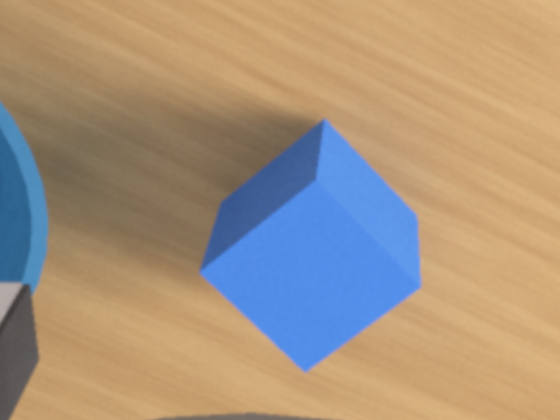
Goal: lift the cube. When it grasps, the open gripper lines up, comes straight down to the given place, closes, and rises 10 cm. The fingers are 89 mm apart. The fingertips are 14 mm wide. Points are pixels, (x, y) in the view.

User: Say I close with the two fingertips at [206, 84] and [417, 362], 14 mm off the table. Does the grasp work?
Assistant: Yes
